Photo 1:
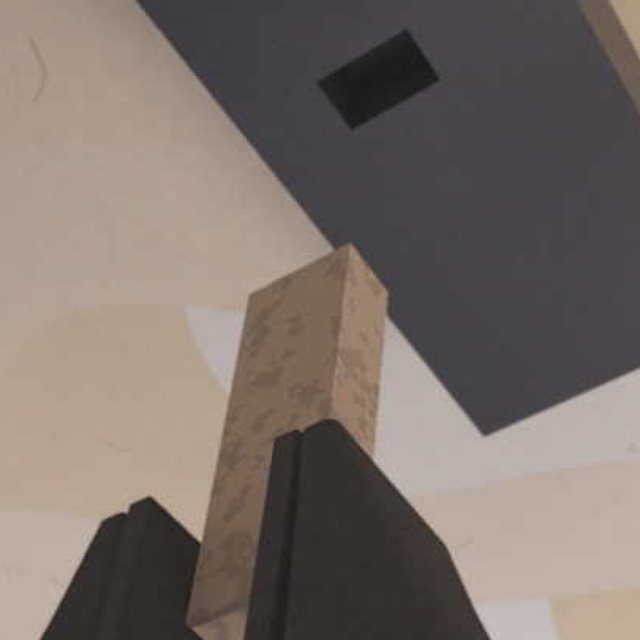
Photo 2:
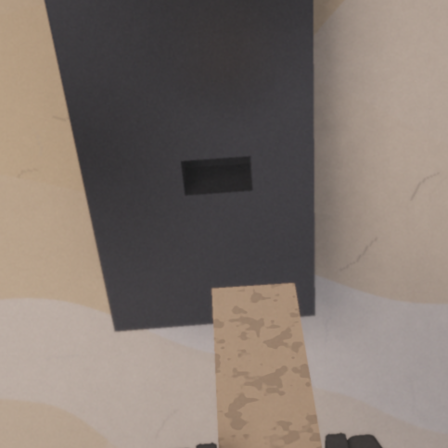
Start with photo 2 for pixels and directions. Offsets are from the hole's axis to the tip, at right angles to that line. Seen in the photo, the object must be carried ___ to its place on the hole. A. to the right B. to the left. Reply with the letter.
B
